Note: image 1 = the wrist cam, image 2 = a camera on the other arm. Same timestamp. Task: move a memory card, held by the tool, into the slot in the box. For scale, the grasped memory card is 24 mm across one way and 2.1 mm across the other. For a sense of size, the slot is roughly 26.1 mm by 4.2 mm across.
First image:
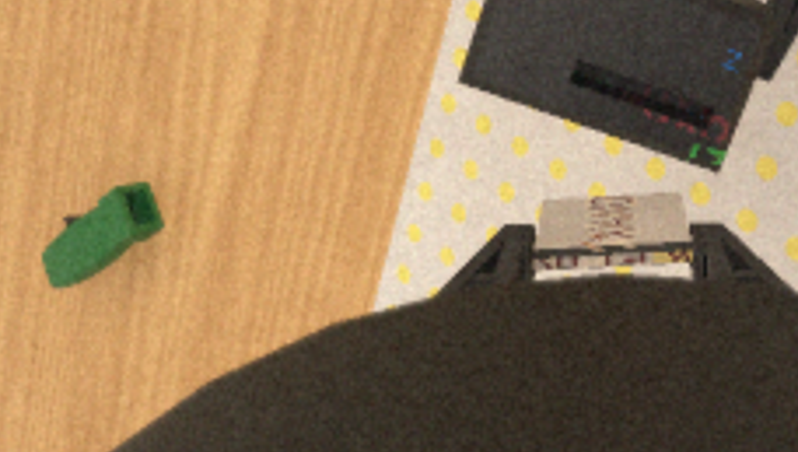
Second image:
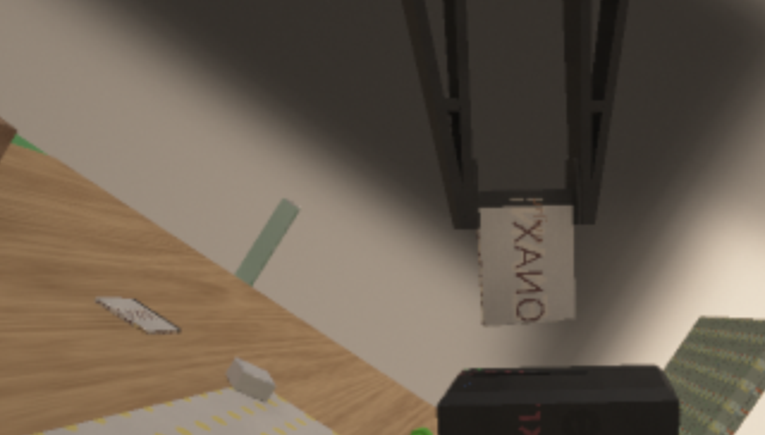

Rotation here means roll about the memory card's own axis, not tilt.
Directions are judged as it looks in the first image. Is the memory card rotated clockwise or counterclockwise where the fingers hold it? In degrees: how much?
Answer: counterclockwise, 3°
